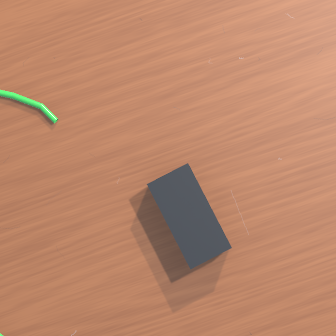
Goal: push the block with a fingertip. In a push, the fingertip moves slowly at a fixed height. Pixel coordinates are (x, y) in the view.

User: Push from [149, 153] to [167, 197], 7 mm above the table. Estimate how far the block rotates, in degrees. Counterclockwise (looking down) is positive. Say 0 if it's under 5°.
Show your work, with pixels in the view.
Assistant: In the view, it goes mostly down.
The center of mass is at [189, 216].
The push's line passes left of the center of mass.
Pushing down, left of the center of mass, turns it counterclockwise.
Answer: 6
